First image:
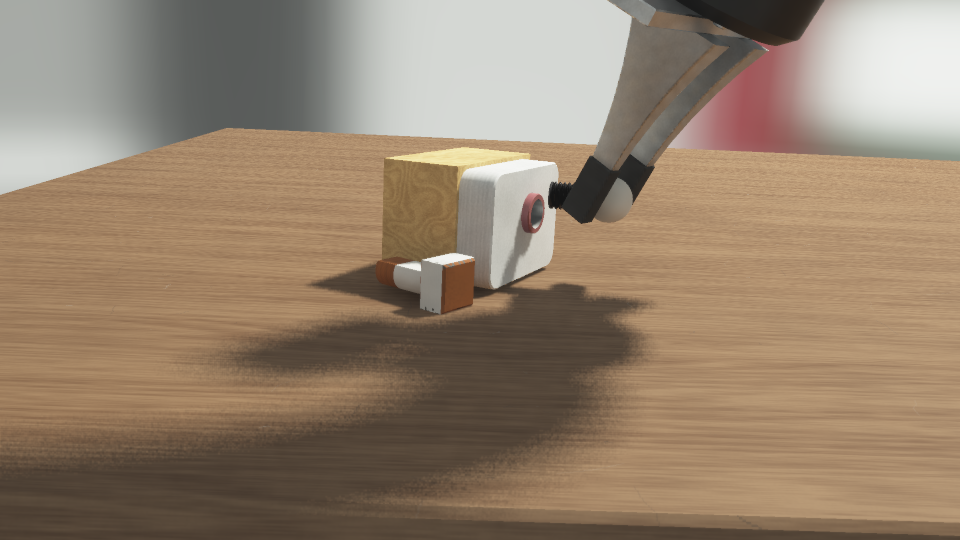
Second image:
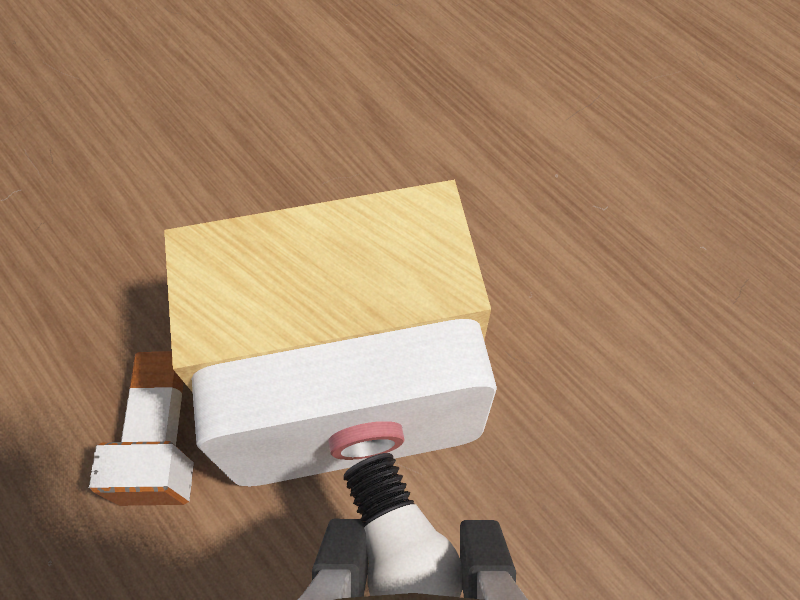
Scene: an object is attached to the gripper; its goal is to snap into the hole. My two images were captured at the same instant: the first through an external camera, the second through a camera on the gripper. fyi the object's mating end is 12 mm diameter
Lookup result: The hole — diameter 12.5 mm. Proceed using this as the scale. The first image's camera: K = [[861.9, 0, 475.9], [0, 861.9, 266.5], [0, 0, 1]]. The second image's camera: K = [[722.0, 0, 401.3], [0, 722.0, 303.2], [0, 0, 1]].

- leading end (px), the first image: (550, 194)
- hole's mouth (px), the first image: (536, 213)
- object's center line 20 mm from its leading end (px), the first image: (598, 198)
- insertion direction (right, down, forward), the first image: [-0.88, -0.15, 0.45]
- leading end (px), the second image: (367, 465)
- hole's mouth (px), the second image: (368, 448)
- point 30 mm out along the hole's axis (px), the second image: (393, 586)
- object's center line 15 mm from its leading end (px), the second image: (396, 531)
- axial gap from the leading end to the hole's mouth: 5.9 mm
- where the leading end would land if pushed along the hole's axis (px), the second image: (363, 438)
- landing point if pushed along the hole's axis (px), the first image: (537, 193)

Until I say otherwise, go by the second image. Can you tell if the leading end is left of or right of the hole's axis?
left

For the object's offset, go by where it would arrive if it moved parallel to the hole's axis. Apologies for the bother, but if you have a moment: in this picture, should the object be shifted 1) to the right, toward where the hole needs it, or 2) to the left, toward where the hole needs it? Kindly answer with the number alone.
1

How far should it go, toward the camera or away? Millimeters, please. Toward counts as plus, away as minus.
-8.8 mm

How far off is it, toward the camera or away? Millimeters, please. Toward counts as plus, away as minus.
+8.8 mm

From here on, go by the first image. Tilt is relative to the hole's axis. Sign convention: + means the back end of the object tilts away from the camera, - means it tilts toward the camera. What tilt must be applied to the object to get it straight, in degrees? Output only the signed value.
-13

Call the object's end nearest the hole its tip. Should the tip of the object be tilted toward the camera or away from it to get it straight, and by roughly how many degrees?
Away from the camera, 13°
